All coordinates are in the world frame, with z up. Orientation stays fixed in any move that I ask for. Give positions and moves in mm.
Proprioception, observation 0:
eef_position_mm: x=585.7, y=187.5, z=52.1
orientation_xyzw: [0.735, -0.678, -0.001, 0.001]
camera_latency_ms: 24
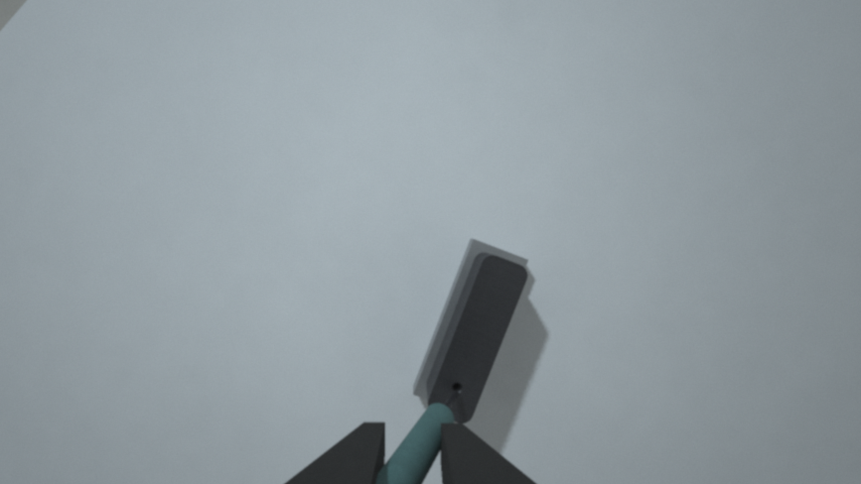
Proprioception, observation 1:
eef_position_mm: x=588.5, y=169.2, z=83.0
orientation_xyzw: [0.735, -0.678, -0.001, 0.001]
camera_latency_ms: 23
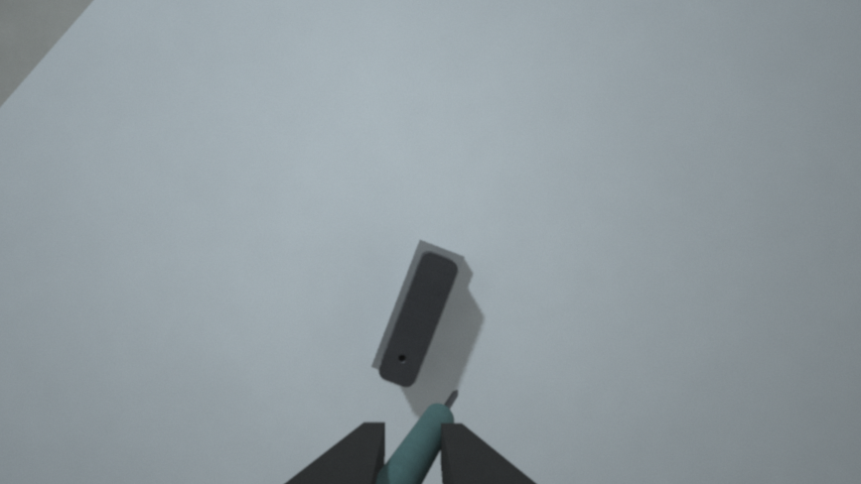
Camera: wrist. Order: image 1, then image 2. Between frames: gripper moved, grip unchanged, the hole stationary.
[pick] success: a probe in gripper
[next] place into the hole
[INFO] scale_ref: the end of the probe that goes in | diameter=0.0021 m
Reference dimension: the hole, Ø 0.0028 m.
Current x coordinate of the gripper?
588.5 mm
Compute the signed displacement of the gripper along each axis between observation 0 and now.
x=2.8, y=-18.3, z=30.9
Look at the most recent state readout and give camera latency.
23 ms
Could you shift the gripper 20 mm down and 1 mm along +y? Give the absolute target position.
x=588.5, y=170.2, z=63.0
